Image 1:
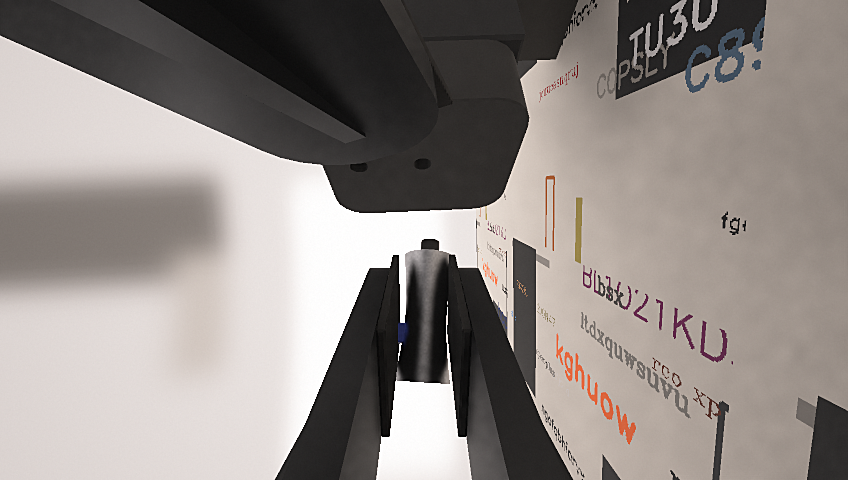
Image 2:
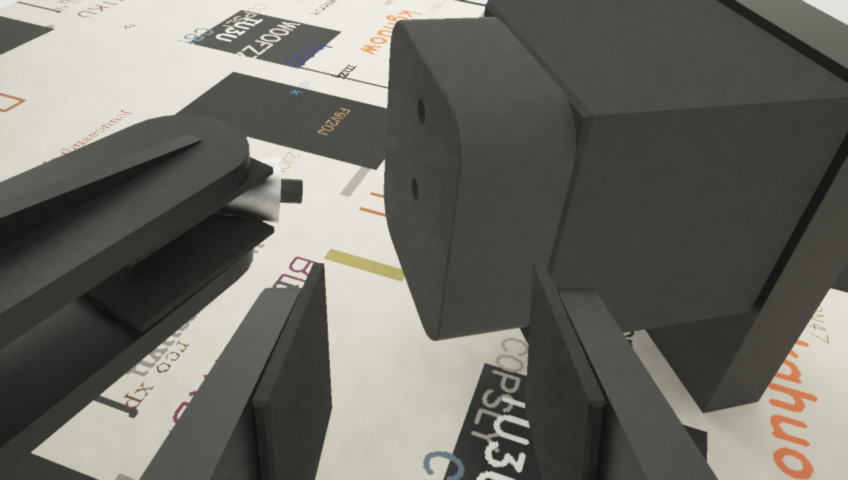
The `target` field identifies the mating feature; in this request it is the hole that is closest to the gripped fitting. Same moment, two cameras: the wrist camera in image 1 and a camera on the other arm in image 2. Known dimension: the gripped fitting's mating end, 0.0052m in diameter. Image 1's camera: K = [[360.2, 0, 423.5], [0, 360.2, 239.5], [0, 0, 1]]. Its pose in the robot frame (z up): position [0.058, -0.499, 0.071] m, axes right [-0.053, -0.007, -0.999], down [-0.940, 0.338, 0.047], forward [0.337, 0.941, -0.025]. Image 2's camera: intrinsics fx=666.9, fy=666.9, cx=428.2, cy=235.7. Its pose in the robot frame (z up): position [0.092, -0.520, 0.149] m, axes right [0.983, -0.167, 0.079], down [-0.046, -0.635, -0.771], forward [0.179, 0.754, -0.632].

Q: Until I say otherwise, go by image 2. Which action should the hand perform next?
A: Swing the gripped fitting's back end 8° down in the image, pivoting on its tip. Shift the gripped fitting 2.0 mm down in the image and 4.4 mm closer to the camera. Then push it straight in.
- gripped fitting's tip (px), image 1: [430, 241]
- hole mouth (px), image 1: [422, 164]
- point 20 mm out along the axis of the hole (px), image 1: [426, 223]
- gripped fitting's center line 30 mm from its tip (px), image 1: [423, 353]
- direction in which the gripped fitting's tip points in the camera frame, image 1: [0.06, -0.93, 0.35]
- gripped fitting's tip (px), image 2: [302, 191]
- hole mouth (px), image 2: [414, 190]
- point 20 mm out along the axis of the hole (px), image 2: [320, 199]
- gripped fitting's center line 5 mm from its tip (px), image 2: [277, 190]
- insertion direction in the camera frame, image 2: [0.96, -0.11, 0.26]
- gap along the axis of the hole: 23.2 mm
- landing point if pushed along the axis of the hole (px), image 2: [409, 181]
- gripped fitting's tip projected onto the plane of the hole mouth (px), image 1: [425, 173]
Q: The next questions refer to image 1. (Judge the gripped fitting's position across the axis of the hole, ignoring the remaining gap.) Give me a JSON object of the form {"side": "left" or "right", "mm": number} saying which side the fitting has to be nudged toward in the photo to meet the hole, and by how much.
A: {"side": "left", "mm": 0.8}
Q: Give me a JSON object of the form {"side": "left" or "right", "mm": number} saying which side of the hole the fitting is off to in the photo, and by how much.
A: {"side": "right", "mm": 0.8}
